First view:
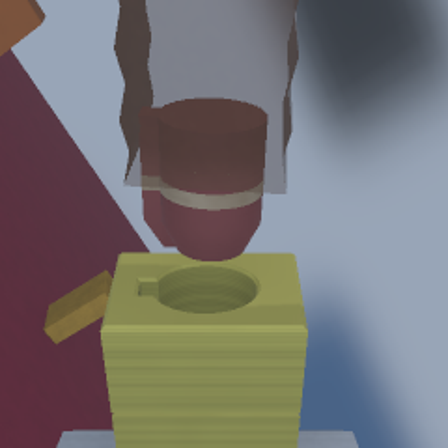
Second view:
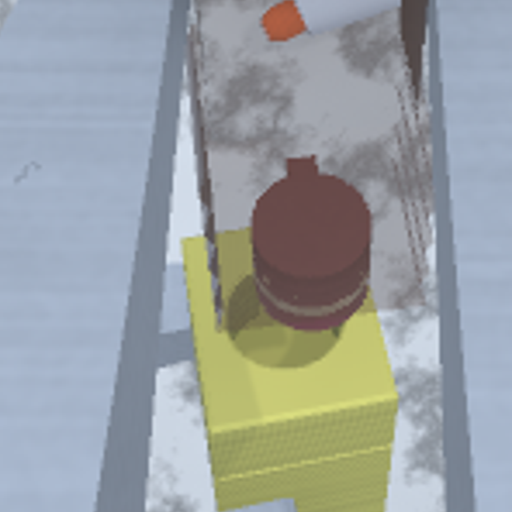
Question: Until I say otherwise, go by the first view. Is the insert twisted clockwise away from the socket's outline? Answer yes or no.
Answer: Yes
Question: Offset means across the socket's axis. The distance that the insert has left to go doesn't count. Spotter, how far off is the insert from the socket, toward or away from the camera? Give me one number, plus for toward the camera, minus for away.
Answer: -2.1 mm
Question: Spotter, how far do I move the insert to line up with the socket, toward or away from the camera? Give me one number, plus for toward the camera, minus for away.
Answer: +2.1 mm
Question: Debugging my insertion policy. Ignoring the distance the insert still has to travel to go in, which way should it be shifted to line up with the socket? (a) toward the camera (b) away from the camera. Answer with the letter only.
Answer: a
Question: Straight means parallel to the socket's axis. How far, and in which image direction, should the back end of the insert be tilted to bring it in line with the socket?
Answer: 2° to the left
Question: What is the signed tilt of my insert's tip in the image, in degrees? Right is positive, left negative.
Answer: -2°
